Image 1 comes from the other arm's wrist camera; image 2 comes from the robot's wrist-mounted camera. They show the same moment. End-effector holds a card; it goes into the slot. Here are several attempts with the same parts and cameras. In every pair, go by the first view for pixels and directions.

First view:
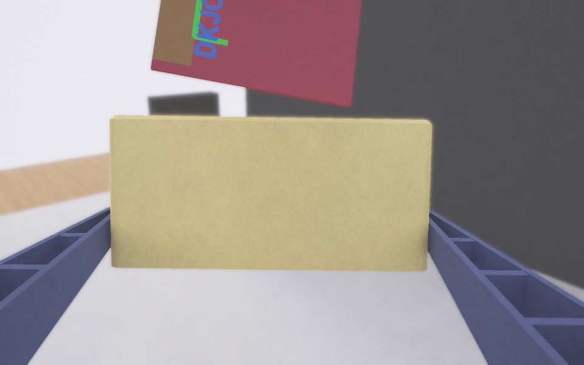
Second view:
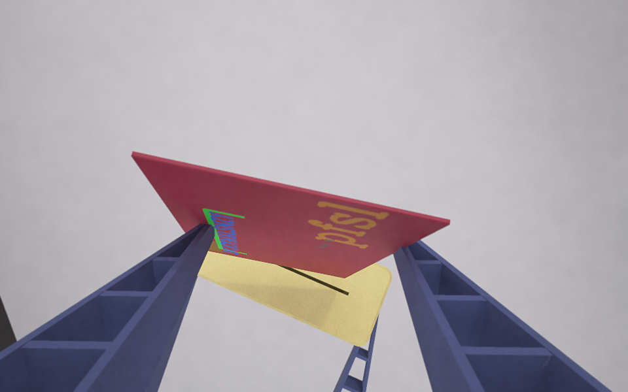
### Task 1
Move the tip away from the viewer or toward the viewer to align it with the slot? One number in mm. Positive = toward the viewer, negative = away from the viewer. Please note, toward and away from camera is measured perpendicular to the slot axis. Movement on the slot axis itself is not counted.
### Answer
-0.3
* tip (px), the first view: (255, 89)
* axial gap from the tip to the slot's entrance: 8.8 mm

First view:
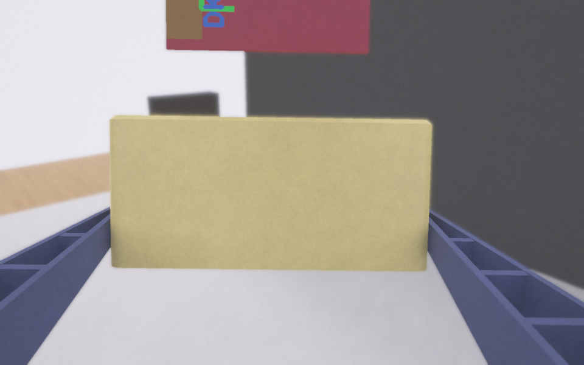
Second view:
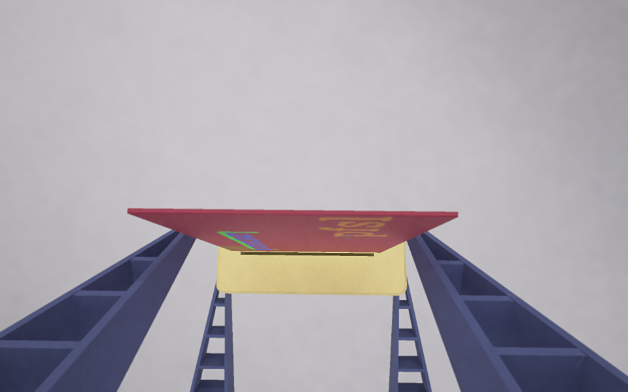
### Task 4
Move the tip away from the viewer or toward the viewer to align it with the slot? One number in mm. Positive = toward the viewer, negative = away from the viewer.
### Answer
0.0
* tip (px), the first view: (267, 51)
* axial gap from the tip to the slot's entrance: 18.9 mm

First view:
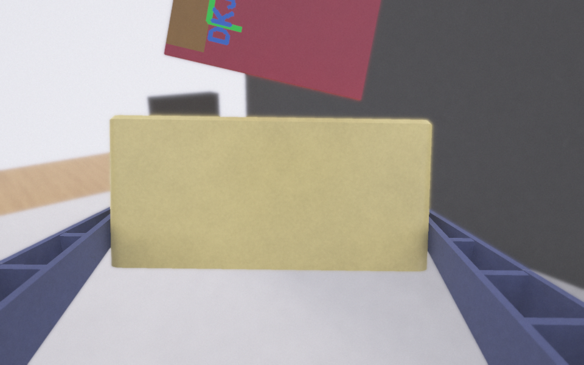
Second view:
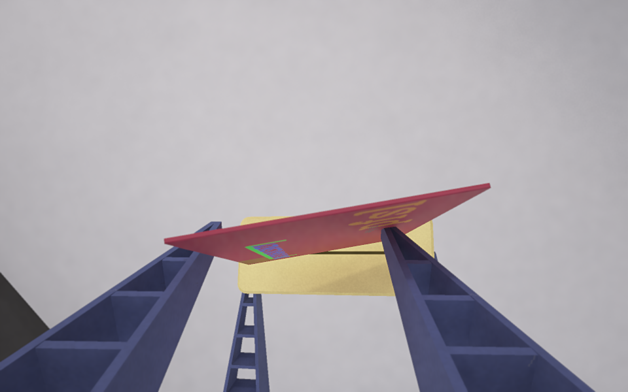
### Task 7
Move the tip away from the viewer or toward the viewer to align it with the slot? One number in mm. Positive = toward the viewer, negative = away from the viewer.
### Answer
0.0
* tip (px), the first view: (267, 78)
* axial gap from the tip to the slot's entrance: 11.7 mm

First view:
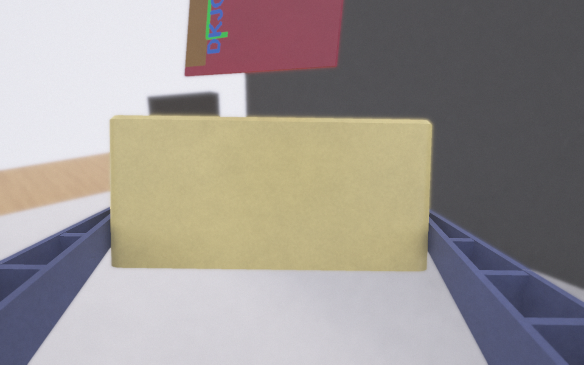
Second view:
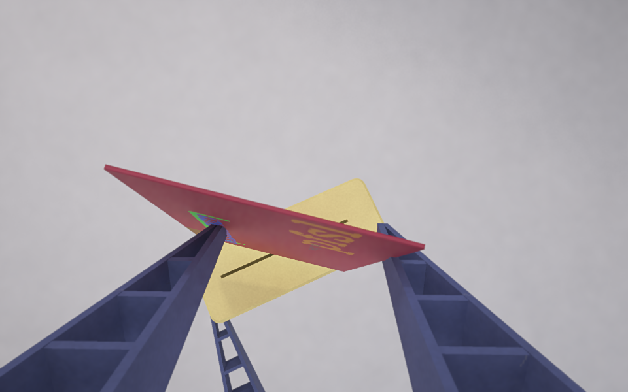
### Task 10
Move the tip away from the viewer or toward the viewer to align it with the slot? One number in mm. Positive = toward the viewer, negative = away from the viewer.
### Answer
-0.4
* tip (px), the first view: (248, 72)
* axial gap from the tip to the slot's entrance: 13.1 mm

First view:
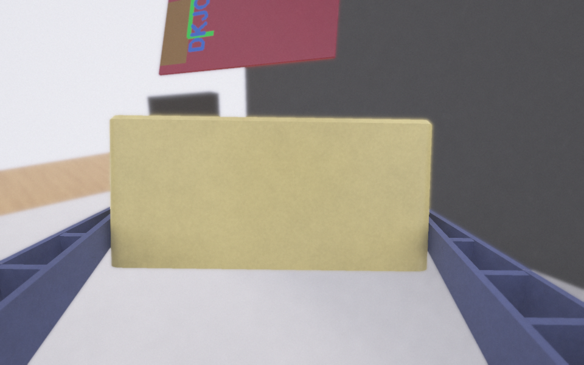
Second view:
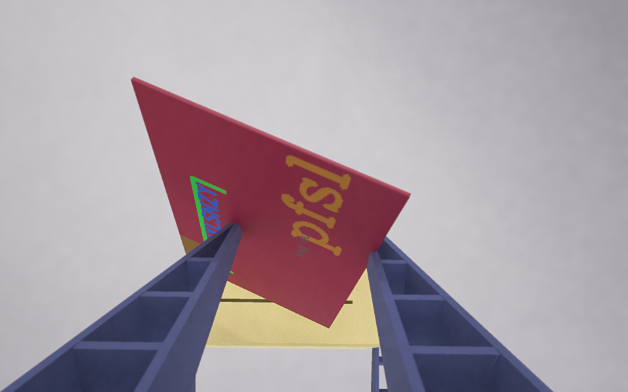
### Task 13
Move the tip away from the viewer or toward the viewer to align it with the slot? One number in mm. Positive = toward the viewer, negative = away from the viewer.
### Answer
+1.1
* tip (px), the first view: (238, 67)
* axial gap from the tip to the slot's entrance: 14.6 mm
